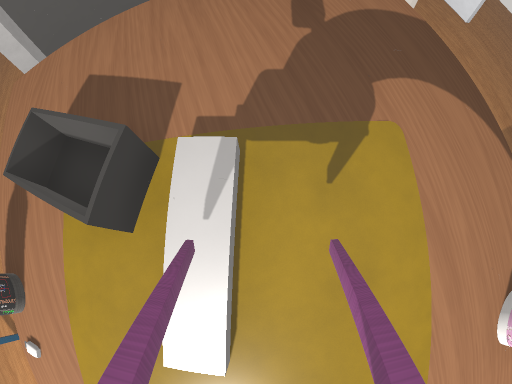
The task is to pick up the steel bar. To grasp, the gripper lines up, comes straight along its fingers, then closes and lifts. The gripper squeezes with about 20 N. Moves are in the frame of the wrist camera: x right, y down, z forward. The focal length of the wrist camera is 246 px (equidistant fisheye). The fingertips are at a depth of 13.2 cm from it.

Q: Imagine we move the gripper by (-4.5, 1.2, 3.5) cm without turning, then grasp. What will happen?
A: It's held firmly, and lifts cleanly.
